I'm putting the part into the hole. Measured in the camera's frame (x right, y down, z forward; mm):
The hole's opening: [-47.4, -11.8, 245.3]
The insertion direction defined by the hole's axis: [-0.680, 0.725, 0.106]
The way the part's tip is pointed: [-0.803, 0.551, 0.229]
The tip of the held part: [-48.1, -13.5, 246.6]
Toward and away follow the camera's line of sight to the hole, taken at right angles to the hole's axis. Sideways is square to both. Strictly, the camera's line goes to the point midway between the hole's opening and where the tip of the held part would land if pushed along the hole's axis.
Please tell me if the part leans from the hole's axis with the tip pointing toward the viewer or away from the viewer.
Away
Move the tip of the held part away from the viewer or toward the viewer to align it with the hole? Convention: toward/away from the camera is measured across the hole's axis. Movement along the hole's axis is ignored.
Toward
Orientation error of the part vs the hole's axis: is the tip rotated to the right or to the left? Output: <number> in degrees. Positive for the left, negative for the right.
11
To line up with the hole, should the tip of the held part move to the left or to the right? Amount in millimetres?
1 mm right
